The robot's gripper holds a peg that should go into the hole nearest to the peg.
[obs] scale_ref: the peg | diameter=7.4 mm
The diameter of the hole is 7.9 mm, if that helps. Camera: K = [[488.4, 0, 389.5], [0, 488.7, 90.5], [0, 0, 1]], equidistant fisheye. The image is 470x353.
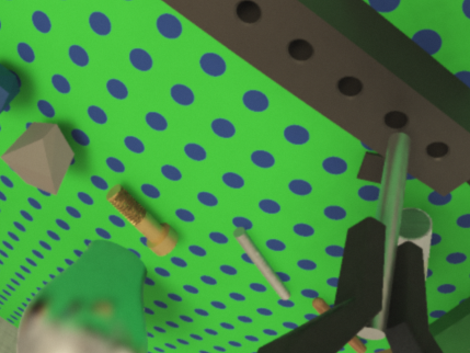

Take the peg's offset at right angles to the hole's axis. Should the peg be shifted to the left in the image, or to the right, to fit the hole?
It should be shifted to the left.

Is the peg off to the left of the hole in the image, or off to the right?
It's off to the right.

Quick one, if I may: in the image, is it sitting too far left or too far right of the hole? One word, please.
right

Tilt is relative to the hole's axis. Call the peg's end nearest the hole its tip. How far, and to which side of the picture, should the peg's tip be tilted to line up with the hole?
5° to the left

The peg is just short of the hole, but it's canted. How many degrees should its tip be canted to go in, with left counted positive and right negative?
+5°

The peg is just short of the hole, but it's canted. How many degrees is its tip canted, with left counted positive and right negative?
-5°

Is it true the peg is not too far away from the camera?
No

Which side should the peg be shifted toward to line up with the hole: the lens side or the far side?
the lens side

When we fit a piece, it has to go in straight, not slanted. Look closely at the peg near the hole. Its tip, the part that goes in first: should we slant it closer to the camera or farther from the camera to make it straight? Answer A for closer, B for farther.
B

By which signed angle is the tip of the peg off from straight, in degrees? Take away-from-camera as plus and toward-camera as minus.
-2°
